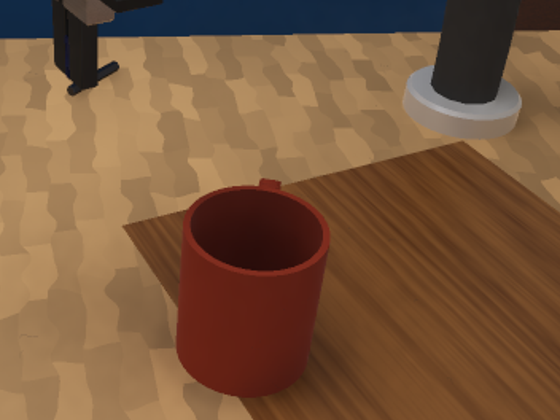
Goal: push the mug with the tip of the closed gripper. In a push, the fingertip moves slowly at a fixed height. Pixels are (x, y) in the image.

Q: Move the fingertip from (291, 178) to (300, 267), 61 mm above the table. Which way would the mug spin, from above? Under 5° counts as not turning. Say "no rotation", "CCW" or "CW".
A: CW
